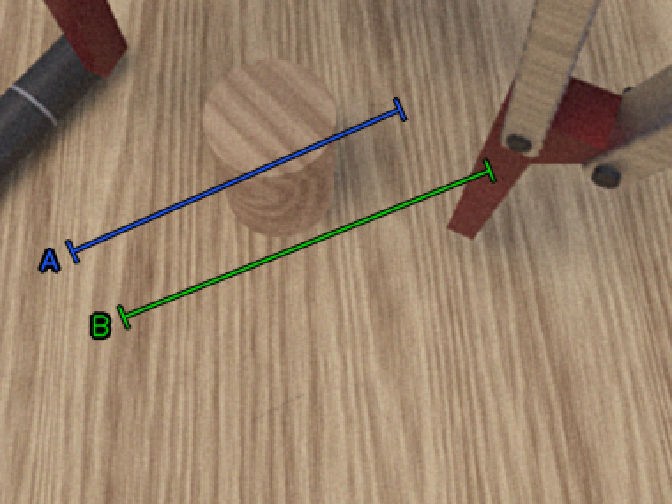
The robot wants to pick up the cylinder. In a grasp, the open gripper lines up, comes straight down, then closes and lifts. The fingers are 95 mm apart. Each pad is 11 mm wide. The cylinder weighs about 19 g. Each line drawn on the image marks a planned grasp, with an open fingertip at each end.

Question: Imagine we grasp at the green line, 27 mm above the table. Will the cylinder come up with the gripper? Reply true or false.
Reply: false
